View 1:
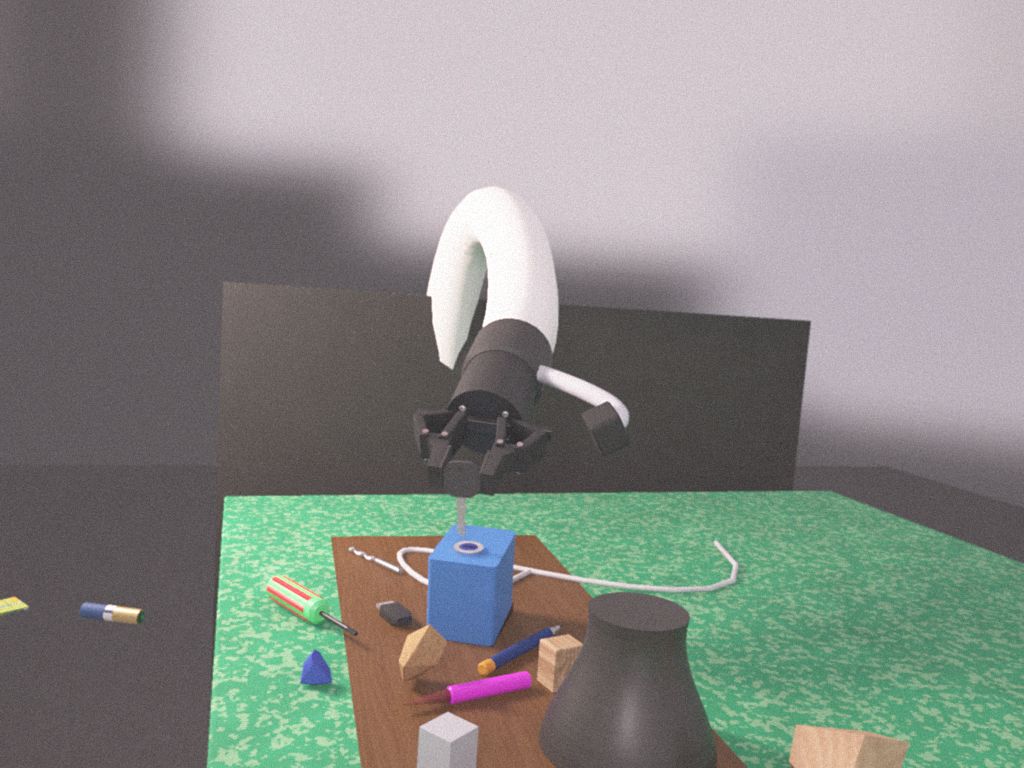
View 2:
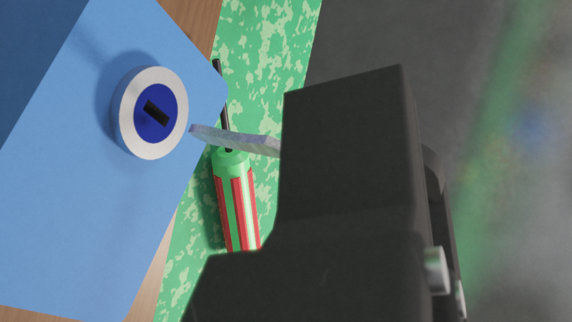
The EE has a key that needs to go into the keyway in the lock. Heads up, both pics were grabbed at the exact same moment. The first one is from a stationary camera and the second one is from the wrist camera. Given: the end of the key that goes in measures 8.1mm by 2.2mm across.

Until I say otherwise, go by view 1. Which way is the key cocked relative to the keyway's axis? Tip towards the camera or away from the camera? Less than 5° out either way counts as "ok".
ok

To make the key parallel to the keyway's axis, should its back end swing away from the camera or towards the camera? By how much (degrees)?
away, 1°

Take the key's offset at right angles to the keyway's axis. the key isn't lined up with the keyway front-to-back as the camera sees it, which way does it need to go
forward, toward the camera

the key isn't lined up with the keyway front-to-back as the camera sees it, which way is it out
back, away from the camera

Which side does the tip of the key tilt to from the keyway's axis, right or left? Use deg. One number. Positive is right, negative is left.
+3

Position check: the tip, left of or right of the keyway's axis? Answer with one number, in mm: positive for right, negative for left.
-4.4

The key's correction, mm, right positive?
4.4 mm
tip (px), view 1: [463, 535]
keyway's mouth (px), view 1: [468, 546]
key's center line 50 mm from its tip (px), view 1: [461, 470]
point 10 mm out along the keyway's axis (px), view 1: [469, 534]
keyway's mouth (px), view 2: [156, 113]
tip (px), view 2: [192, 130]
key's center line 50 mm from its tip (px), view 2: [403, 172]
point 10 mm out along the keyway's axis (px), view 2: [189, 120]
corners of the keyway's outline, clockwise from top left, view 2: [147, 98], [169, 117], [164, 127], [142, 109]
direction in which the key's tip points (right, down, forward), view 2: [-0.88, -0.19, 0.43]
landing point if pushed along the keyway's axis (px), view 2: [167, 125]
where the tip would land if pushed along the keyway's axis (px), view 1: [462, 545]

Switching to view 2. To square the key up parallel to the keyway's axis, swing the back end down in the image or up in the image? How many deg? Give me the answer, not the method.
down, 1°
